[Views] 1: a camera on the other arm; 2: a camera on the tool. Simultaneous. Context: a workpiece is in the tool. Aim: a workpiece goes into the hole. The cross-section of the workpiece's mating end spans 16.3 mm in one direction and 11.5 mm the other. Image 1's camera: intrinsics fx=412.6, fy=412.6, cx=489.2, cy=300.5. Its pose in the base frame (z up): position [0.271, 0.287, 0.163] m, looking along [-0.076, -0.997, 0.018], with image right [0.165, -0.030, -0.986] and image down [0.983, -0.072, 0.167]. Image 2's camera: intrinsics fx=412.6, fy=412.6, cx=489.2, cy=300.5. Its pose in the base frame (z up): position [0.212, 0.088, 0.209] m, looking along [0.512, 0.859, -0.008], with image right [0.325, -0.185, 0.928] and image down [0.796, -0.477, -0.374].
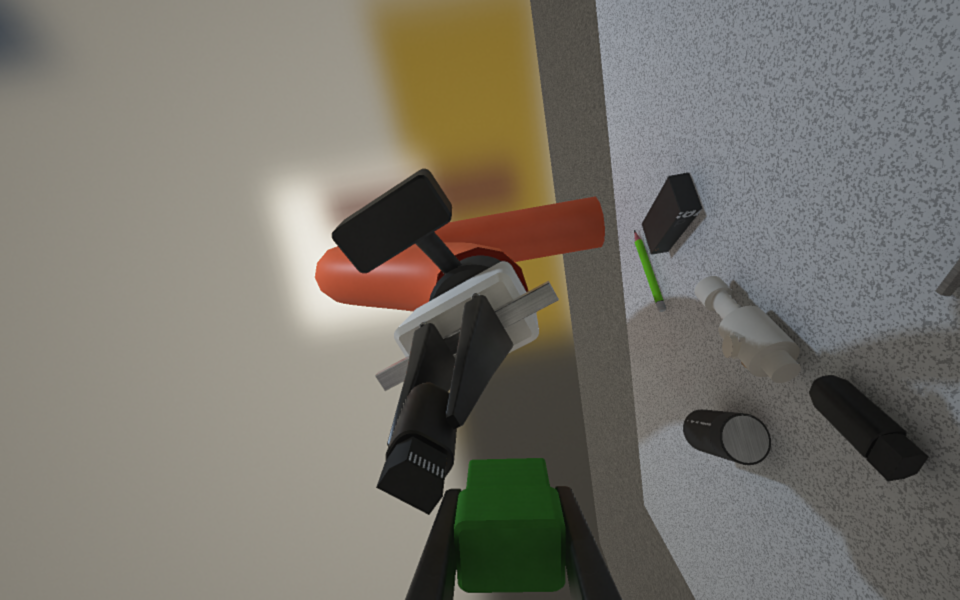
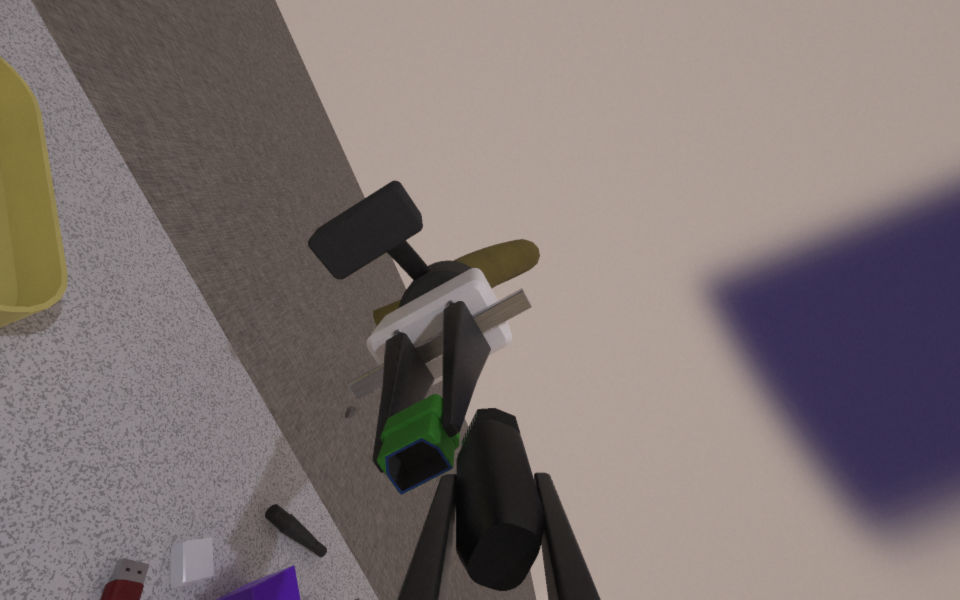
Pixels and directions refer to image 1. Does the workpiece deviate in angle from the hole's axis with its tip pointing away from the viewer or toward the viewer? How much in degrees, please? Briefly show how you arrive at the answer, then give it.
Tip at (414, 486)
30 mm back along its center line: (427, 425)
If it were straight, that would be at (431, 426)
The difference has a component of 0.8 px toward the viewer
At about 2.7 px/mm, that's 0.8 / 2.7 = 0.3 mm
Its rear end leans asin(0.3 / 30) = 1° that way, so its tip points away from the viewer
Final answer: 1° away

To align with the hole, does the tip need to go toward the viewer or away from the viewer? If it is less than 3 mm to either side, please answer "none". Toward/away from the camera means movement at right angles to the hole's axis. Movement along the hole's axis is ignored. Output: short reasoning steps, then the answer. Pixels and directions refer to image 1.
Image 1: tip at (414, 486), hole at (507, 483)
Image 2: tip at (486, 431), hole at (415, 464)
Let g be the gap along the axis, d the offset away from image 1's camera, and s the offset to the right in image 1
s ≈ -24.2 mm
In image 1 it looks -0.3 mm out along the axis: 0.6 g - 0.79 d - 0.14 s = -0.3
In image 2 it looks -12.4 mm out along the axis: 0.58 g + 0.51 d + 0.64 s = -12.4
Solving: g = 0.7 mm, d = 5.2 mm
Final answer: Toward

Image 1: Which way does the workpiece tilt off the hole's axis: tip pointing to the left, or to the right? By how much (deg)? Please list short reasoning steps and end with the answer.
Tip at (414, 486)
30 mm back along its center line: (427, 425)
If it were straight, that would be at (431, 426)
The difference has a component of 4.5 px to the left
At about 3.0 px/mm, that's 4.5 / 3.0 = 1.5 mm
Its rear end leans asin(1.5 / 30) = 3° that way, so its tip points to the right
Final answer: 3° right

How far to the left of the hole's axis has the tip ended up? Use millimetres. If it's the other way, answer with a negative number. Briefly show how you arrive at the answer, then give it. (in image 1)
Tip at (414, 486), hole at (507, 483)
Gap along the axis ≈ 0.6 mm
Pushed straight in, it lands at (413, 488)
Its miss has a component of 92.8 px to the left
Scale that way ≈ 3.84 px/mm
Offset = 92.8 / 3.84 = 24.2 mm
Final answer: 24.2

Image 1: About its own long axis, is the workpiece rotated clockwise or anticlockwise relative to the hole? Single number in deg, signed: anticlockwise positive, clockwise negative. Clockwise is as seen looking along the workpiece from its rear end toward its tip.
36

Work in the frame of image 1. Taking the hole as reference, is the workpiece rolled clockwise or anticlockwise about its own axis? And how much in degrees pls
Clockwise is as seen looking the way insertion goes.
36° anticlockwise
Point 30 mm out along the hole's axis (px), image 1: (505, 423)
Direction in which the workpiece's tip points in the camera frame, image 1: [0.03, 0.25, -0.97]
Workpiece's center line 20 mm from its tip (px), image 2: (492, 471)
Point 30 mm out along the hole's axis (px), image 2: (398, 542)
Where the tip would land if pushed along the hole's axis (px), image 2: (486, 430)
